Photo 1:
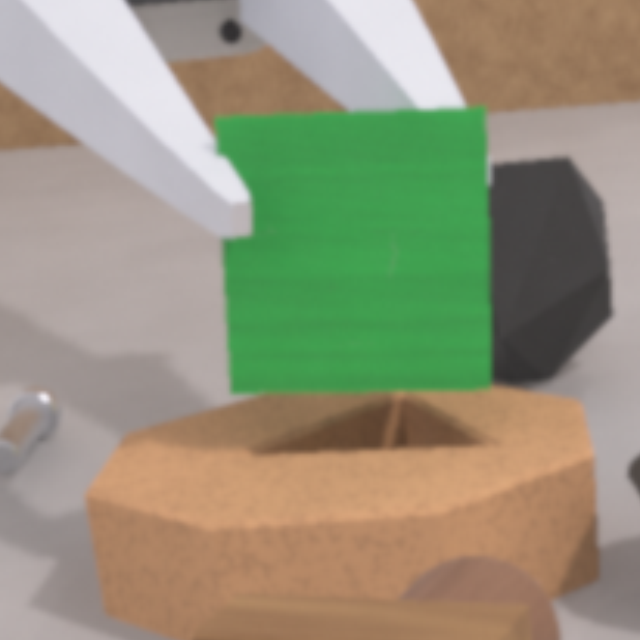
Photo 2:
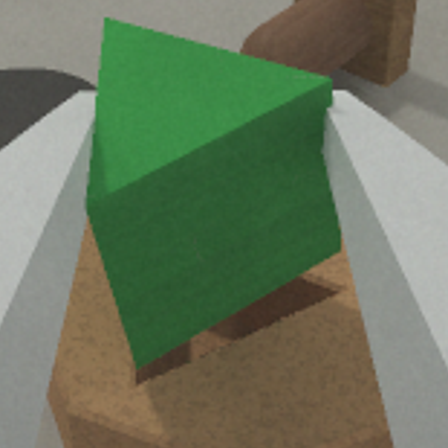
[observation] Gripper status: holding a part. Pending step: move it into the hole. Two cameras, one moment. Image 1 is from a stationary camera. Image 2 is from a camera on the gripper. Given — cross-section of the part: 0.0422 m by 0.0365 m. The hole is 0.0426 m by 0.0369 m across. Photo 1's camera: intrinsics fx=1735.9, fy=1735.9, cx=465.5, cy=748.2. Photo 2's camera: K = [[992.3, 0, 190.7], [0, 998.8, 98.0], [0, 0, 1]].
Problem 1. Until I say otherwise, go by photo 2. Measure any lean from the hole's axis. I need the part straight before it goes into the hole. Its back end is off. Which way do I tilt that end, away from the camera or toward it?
Away from the camera.
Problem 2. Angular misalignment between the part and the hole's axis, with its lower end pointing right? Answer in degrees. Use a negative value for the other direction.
+7
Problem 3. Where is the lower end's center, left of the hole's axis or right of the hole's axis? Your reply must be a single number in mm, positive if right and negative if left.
-0.1
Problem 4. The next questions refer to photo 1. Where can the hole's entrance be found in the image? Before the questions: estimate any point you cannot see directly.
(377, 428)
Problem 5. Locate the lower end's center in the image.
(374, 387)
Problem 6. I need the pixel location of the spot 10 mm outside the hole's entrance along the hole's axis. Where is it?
(371, 368)
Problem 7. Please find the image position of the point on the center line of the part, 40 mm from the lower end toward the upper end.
(365, 131)
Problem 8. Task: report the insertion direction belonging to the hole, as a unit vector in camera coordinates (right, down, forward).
[0.08, 0.90, 0.42]
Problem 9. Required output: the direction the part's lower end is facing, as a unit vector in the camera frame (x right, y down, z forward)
[0.02, 0.97, 0.26]
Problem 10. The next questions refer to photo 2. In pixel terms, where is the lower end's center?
(207, 262)
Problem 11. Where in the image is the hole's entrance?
(207, 289)
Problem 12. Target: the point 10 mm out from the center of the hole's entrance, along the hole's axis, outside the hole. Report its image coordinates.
(207, 249)
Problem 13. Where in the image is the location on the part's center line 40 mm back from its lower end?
(175, 103)
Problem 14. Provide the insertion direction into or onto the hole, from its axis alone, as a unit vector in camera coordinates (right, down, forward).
[0.02, 0.82, 0.57]
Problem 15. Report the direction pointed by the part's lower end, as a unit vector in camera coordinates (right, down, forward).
[0.14, 0.72, 0.68]
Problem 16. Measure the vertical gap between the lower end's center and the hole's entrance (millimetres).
6.9 mm
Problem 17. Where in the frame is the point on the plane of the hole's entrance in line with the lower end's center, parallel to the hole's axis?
(207, 289)
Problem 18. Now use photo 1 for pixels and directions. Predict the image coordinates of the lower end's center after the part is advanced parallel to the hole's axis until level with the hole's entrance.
(378, 428)
